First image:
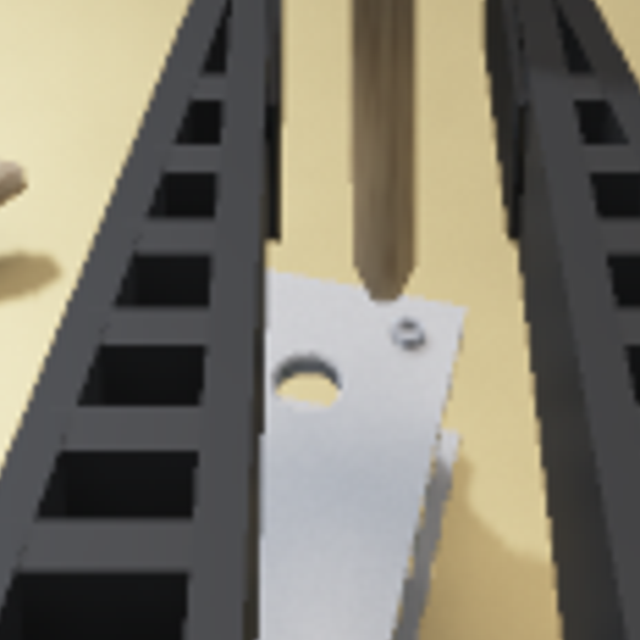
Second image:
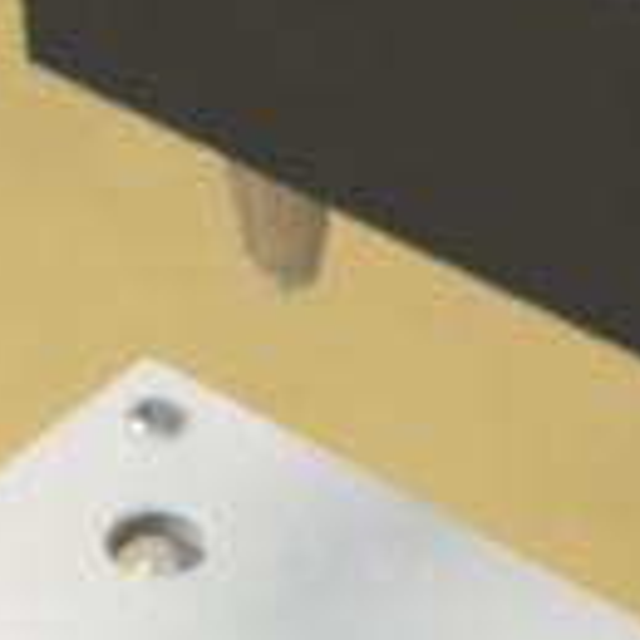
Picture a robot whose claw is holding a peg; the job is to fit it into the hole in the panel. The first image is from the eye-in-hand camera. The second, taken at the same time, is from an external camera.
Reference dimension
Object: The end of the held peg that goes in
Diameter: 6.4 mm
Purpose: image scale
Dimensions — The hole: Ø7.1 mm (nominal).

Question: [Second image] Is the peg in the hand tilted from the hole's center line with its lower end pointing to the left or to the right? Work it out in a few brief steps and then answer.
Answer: Lower end at (295, 278)
10 mm back along its center line: (259, 149)
If it were straight, that would be at (292, 153)
The difference has a component of 32.5 px to the left
At about 15.64 px/mm, that's 32.5 / 15.64 = 2.1 mm
Its upper end leans asin(2.1 / 10) = 12° that way, so its lower end points to the right
Final answer: Right
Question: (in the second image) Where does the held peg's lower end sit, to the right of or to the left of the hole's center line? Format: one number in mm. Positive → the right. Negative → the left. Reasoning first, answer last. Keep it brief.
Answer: Lower end at (295, 278), hole at (159, 539)
Gap along the axis ≈ 20.2 mm
Pushed straight in, it lands at (299, 503)
Its miss has a component of 141.6 px to the right
Scale that way ≈ 14.04 px/mm
Offset = 141.6 / 14.04 = 10.1 mm
Final answer: 10.1
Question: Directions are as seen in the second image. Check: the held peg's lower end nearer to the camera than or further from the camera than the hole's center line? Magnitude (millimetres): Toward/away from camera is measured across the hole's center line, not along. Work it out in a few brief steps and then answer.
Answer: The second image: lower end at (295, 278), hole at (159, 539)
The first image: lower end at (385, 294), hole at (307, 381)
Let g be the gap along the axis, d the offset away from the second image's camera, and s the offset to the right in the second image
s ≈ 10.1 mm
In the second image it looks 16.7 mm out along the axis: 0.73 g + 0.68 d - 0.02 s = 16.7
In the first image it looks 7.6 mm across the axis (right is positive): 0.88 d + 0.47 s = 7.6
Solving: g = 20.1 mm, d = 3.2 mm
Final answer: 3.2 mm further
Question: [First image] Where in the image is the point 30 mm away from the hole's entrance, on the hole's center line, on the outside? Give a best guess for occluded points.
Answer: (307, 163)
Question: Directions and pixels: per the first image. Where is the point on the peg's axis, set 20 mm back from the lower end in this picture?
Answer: (384, 105)
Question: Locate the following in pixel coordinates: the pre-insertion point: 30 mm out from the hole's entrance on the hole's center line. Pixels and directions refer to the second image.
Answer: (135, 193)
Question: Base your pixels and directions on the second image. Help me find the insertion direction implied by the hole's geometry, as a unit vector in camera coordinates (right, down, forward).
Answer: [0.04, 0.68, 0.73]
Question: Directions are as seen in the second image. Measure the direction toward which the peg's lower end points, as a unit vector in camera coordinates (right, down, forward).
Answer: [0.25, 0.72, 0.64]
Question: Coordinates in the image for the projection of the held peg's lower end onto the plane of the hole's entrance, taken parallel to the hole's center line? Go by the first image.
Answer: (381, 440)
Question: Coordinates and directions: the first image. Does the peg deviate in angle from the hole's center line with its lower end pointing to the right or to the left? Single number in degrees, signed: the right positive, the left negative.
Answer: 1
